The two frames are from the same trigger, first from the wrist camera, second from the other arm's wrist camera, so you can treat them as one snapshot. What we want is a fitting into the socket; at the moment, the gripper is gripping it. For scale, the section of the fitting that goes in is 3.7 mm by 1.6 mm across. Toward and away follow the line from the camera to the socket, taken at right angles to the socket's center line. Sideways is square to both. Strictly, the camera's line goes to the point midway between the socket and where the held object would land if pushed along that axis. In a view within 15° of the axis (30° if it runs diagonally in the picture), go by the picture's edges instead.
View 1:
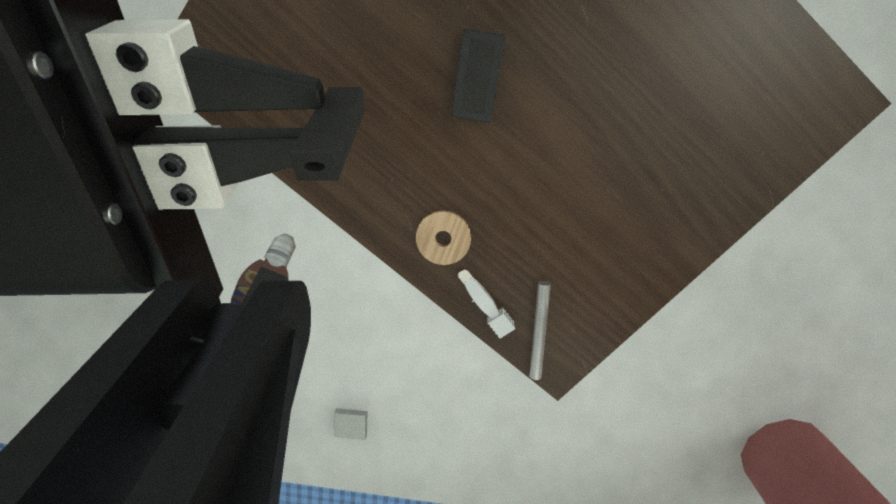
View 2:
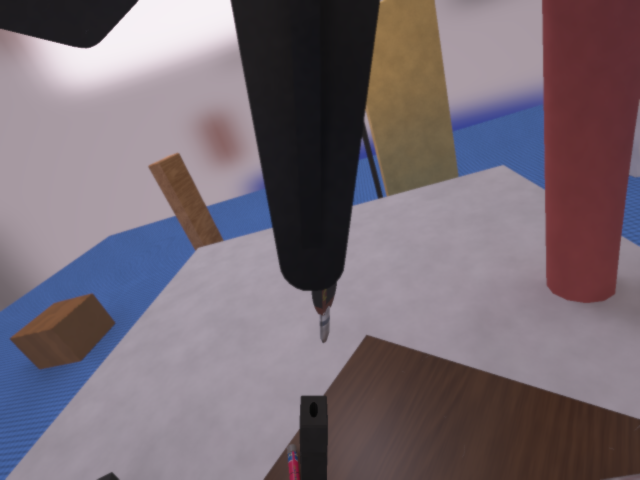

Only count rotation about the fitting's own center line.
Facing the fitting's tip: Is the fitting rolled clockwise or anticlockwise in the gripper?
Anticlockwise
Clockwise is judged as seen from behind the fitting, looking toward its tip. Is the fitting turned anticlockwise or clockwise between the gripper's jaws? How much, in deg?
29° clockwise
